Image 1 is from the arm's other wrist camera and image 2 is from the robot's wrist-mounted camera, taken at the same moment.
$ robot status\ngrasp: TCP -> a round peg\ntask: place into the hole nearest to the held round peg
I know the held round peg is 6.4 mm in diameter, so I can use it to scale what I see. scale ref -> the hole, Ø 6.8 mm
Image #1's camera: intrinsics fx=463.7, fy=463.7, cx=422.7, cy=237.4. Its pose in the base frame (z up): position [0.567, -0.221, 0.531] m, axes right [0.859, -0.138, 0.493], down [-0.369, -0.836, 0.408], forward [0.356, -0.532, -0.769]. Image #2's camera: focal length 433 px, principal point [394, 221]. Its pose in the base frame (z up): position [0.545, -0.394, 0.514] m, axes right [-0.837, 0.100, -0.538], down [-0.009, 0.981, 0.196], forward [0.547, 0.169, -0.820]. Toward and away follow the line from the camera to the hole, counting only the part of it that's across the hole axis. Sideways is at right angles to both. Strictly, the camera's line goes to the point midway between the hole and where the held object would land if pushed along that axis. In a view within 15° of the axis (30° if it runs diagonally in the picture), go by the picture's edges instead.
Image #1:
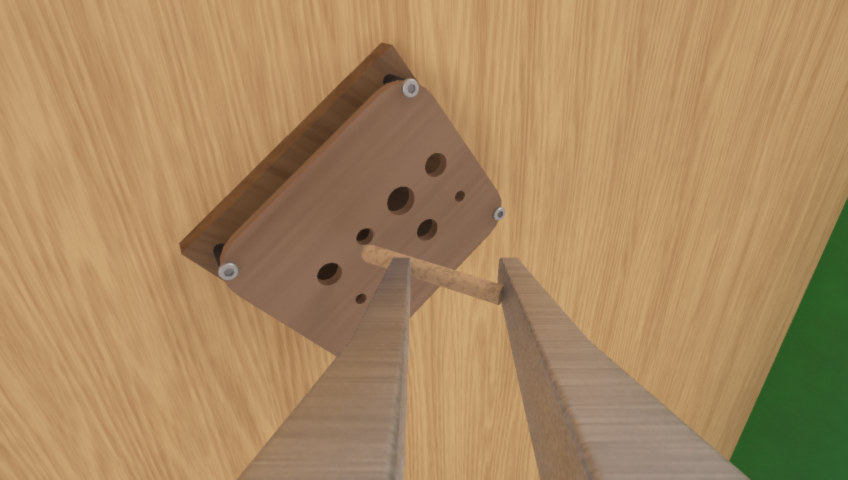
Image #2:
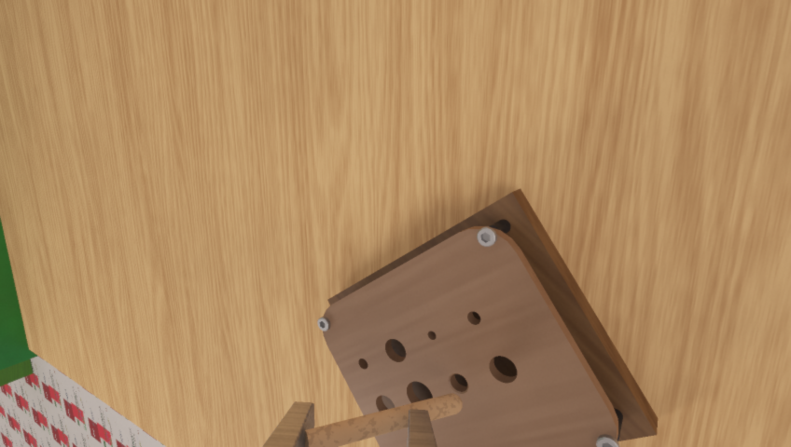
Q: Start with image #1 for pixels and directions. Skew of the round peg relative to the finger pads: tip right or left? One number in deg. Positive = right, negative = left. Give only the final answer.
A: -62
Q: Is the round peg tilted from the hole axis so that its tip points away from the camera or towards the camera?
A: towards
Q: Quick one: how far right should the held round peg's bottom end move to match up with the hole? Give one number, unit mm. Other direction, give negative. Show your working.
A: Tip at [363, 251], hole at [365, 237]
Gap along the axis ≈ 9.0 mm
Pushed straight in, it lands at [353, 241]
Its miss has a component of 11.4 px left
Scale that way ≈ 2.72 px/mm
Offset = 11.4 / 2.72 = 4.2 mm
Answer: 4.2
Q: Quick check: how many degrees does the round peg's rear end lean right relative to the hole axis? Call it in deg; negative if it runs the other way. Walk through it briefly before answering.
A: Tip at [363, 251]
50 mm back along its center line: [496, 293]
If it were straight, that would be at [435, 331]
The difference has a component of 73.3 px right
At about 3.44 px/mm, that's 73.3 / 3.44 = 21.3 mm
Its rear end leans asin(21.3 / 50) = 25° that way, so its tip points left
Answer: 25
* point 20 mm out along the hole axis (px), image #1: [389, 261]
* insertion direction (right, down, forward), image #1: [-0.49, -0.41, 0.77]
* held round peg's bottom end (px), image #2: [460, 401]
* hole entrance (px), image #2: [458, 383]
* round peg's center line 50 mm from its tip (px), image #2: [311, 441]
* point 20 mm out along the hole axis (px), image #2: [431, 415]
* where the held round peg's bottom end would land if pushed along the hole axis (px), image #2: [471, 387]
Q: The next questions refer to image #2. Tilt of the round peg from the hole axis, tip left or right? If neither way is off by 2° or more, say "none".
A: right
